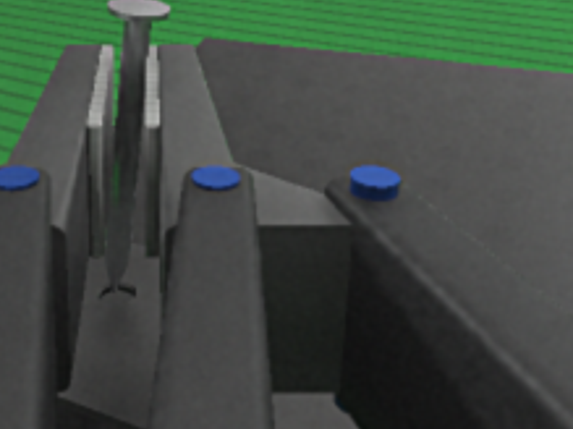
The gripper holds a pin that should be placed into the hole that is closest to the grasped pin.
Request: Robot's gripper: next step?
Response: Tilt the pin's back end 7° left and 4° away from the camera, pivoting on its tip. Then guide it straight in.
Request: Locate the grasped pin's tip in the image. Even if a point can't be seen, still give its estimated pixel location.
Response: (113, 292)
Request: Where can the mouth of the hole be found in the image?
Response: (116, 292)
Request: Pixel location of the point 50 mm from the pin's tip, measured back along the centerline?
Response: (137, 19)
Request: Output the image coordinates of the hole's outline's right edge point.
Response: (133, 291)
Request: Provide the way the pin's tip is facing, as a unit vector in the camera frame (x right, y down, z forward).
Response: [-0.09, 0.94, 0.34]
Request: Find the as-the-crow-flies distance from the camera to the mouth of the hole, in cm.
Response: 14.8 cm
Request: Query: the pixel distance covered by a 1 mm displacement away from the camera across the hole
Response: 3.3
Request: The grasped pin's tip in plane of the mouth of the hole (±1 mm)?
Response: Yes
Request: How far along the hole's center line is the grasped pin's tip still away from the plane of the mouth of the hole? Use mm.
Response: 0.2 mm
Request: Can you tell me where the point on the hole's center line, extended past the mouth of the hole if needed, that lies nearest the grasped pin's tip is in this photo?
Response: (116, 291)
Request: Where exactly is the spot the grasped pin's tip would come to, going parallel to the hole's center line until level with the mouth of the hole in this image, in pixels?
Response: (113, 293)
